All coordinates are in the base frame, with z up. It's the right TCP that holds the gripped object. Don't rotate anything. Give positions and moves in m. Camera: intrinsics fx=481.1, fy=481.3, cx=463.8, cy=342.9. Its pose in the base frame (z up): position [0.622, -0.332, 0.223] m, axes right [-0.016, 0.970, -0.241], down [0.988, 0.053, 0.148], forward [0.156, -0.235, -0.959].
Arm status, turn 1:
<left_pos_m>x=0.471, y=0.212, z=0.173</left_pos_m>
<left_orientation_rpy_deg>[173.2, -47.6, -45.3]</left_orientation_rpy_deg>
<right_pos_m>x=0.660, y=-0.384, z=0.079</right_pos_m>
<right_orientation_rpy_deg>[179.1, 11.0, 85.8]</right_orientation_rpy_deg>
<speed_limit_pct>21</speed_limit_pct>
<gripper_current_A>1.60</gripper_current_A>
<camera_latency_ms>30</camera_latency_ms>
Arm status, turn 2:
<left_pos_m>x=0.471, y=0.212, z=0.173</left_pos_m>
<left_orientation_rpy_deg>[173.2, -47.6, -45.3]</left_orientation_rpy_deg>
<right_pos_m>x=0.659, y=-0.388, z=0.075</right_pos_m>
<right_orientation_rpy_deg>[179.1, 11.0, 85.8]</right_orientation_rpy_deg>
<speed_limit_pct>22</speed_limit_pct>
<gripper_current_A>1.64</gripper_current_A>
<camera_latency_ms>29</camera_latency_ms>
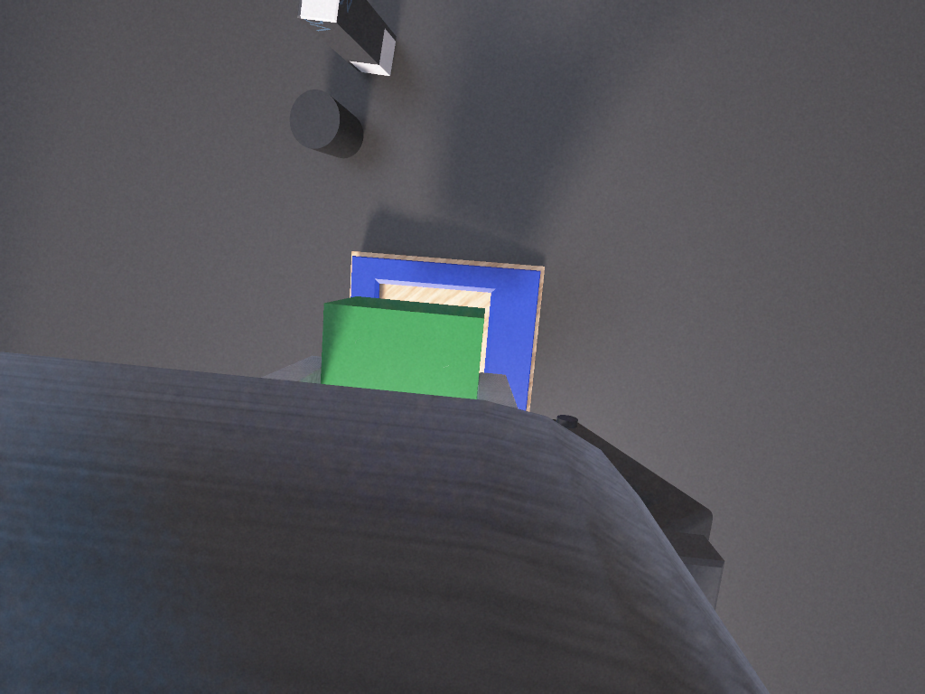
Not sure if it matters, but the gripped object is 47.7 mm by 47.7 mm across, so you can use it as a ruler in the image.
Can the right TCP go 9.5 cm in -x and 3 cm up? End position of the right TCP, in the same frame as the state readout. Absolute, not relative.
x=0.564, y=-0.388, z=0.105

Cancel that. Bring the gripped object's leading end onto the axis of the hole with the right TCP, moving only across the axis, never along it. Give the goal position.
x=0.658, y=-0.389, z=0.075

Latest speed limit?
22%
